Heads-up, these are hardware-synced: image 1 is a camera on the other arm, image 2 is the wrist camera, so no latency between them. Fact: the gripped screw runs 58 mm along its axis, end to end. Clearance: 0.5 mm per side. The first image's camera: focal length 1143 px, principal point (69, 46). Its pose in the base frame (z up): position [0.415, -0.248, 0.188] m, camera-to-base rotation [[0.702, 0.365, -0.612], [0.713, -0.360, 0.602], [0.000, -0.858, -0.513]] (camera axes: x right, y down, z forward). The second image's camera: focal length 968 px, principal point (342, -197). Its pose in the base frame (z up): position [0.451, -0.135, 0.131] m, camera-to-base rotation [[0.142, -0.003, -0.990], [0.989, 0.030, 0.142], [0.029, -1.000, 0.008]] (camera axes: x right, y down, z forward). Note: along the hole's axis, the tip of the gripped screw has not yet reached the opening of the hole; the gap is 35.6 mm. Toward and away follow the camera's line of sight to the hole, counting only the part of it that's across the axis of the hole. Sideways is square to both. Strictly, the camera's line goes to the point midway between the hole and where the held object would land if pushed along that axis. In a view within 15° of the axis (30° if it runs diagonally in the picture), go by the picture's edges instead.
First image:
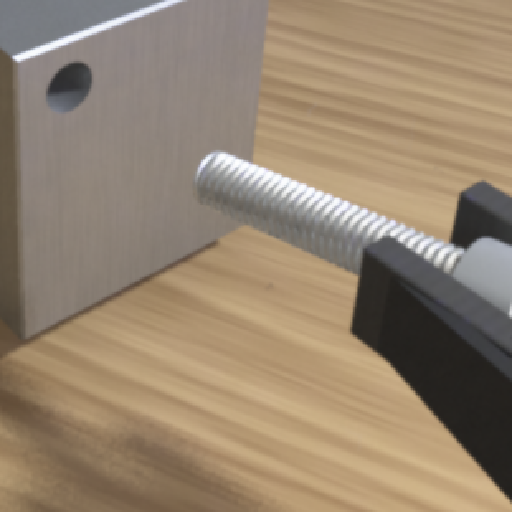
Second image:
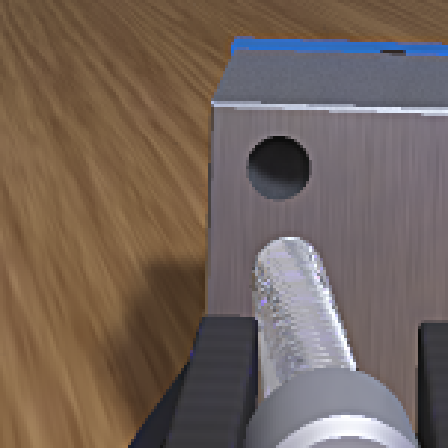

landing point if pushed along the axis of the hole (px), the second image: (300, 174)

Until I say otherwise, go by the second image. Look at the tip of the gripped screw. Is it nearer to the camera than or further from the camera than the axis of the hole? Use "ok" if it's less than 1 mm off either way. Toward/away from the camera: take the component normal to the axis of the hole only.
ok

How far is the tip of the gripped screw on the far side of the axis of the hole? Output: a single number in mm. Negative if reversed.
0.5
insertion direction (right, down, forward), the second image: [0.01, 0.01, 1.00]

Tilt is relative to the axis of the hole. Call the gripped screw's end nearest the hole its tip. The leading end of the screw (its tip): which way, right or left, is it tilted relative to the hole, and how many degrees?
Left, 7°
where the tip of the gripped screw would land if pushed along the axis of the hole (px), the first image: (85, 85)
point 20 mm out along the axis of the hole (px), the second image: (268, 217)
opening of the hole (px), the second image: (278, 168)
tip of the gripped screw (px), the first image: (210, 177)
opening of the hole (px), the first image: (69, 87)
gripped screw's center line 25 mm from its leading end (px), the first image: (333, 230)
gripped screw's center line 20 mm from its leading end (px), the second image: (299, 333)
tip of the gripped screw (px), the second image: (287, 274)
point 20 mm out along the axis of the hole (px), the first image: (135, 137)
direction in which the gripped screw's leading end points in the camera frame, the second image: [-0.13, 0.14, 0.98]

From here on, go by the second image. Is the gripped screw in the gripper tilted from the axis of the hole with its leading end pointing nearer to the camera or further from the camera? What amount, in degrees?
9° further
